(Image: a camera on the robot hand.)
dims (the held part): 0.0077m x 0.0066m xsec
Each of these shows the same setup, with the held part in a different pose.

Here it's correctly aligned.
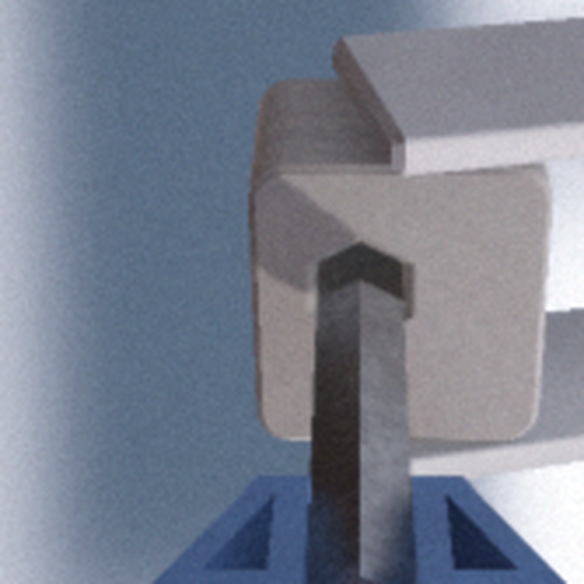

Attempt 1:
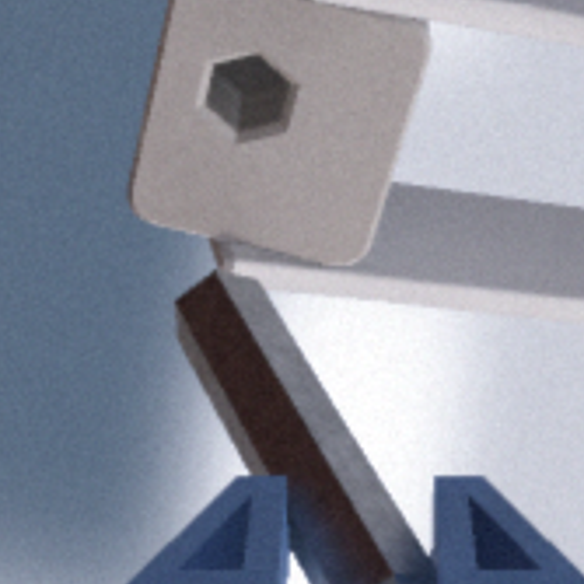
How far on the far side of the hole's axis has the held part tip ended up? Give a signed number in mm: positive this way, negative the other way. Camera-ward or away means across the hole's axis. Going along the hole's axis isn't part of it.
2.9
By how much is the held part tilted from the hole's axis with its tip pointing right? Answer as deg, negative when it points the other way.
-24
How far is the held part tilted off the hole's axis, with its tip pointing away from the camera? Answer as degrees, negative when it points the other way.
-3
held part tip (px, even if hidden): (215, 306)
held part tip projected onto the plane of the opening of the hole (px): (239, 125)
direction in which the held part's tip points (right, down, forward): [-0.39, -0.59, 0.70]
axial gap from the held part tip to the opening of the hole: 30.8 mm

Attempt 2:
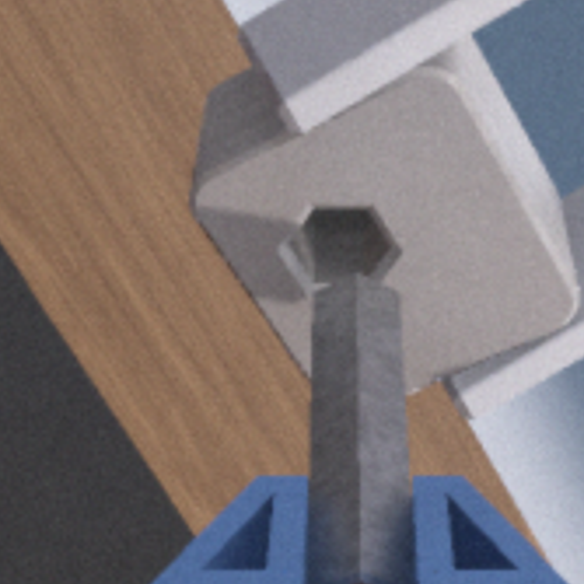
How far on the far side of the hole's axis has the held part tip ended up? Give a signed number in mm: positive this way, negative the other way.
2.2
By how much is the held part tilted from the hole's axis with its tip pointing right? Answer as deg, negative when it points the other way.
0
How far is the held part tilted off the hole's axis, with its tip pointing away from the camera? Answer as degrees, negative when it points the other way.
-1
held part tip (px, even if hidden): (356, 310)
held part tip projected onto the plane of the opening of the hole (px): (356, 275)
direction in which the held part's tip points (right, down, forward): [-0.01, -0.58, 0.81]
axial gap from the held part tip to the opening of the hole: 5.0 mm

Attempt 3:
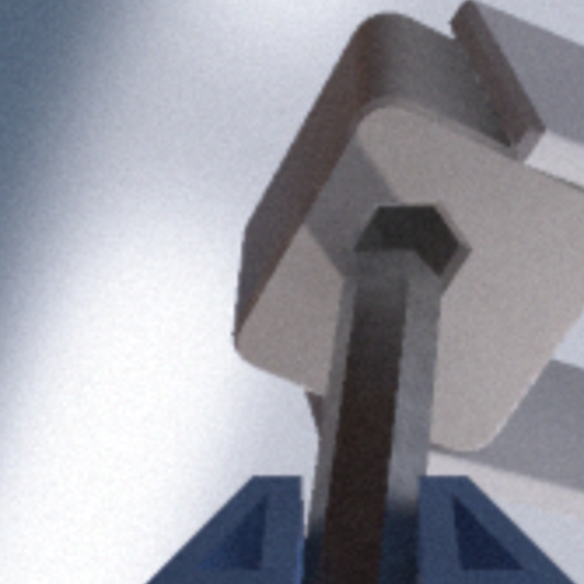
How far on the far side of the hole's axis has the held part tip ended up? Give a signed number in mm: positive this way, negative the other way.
2.1
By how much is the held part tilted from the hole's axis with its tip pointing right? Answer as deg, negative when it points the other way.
6
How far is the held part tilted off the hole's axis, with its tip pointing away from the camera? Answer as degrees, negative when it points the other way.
-9
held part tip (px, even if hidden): (392, 280)
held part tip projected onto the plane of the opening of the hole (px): (392, 275)
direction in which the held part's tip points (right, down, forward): [0.09, -0.68, 0.73]
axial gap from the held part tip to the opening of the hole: 0.8 mm

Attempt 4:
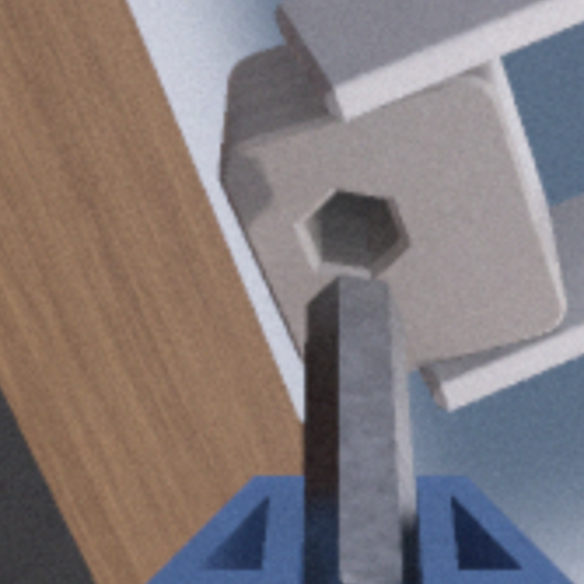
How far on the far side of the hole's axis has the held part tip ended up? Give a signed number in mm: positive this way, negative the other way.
-0.1
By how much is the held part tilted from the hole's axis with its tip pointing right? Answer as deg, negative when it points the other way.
0
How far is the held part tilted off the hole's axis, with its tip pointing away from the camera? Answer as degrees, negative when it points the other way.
0
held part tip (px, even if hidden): (355, 309)
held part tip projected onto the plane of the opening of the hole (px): (353, 234)
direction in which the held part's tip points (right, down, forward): [-0.01, -0.58, 0.81]
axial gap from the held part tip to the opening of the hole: 10.9 mm

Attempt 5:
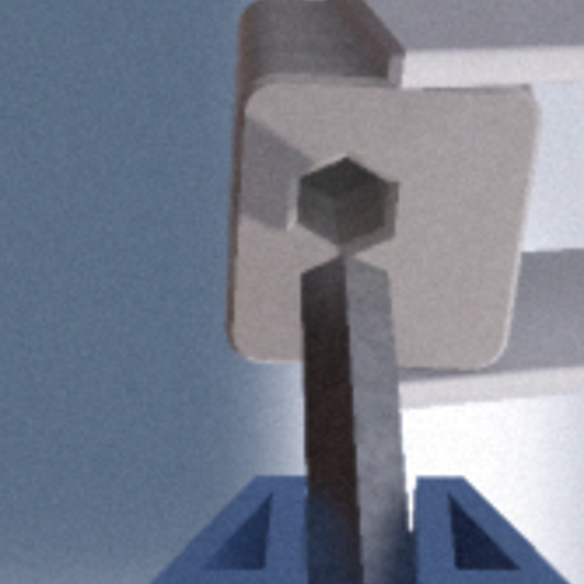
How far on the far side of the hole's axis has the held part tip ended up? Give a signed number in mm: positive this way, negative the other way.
3.1
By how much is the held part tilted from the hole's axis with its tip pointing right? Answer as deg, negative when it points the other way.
2
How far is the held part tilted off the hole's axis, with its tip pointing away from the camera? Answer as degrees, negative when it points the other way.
-7
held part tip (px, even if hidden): (344, 289)
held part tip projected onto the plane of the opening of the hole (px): (339, 242)
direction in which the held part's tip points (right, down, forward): [-0.04, -0.65, 0.76]
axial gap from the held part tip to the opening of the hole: 7.2 mm

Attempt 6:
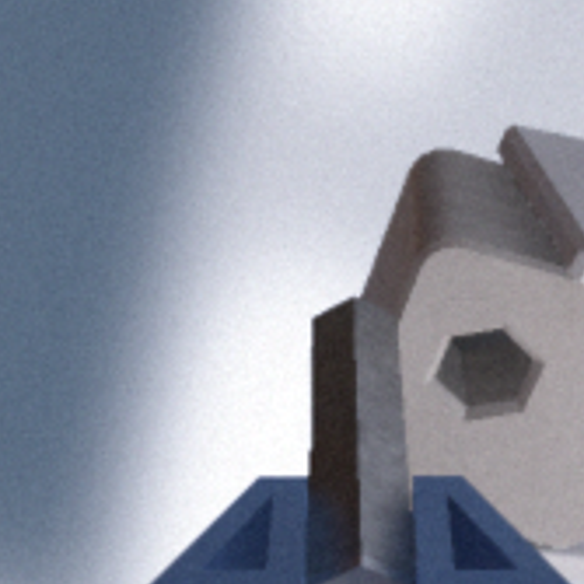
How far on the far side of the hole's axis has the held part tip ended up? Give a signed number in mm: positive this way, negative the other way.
-5.7
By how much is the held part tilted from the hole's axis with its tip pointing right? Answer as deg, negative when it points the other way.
-1
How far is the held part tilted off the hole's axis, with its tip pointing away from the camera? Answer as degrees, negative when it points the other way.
3
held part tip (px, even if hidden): (353, 335)
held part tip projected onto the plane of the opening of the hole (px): (353, 322)
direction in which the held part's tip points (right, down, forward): [-0.02, -0.50, 0.87]
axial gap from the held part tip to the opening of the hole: 1.9 mm
